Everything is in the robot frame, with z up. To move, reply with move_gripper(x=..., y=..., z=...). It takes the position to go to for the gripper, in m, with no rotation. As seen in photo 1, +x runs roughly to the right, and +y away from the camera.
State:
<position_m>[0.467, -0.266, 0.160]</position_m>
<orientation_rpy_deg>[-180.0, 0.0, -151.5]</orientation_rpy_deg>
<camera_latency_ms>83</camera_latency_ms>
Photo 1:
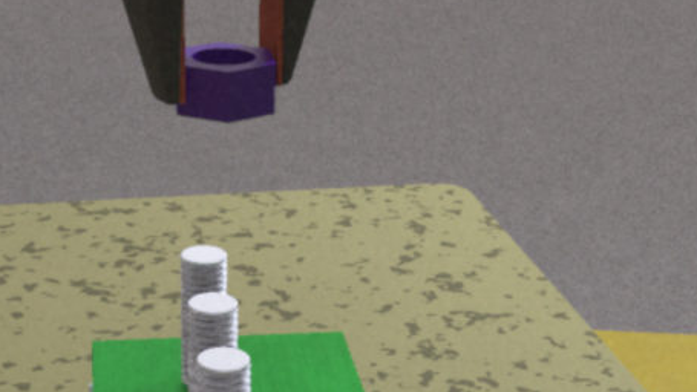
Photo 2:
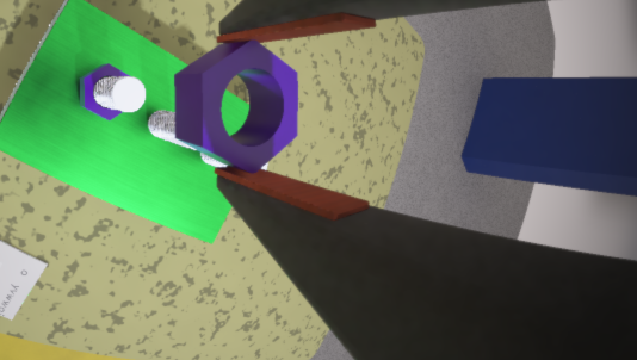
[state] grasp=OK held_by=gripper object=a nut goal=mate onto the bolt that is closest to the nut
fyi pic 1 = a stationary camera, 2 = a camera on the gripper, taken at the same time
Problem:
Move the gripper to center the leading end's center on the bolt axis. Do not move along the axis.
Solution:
move_gripper(x=0.467, y=-0.266, z=0.160)
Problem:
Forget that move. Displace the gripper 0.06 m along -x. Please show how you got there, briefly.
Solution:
Now at [0.467, -0.266, 0.160]
Move by [-0.060, 0.000, 0.000]
x: 0.467 - 0.060 = 0.407
y: -0.266 + 0.000 = -0.266
z: 0.160 + 0.000 = 0.160
Answer: move_gripper(x=0.407, y=-0.266, z=0.160)
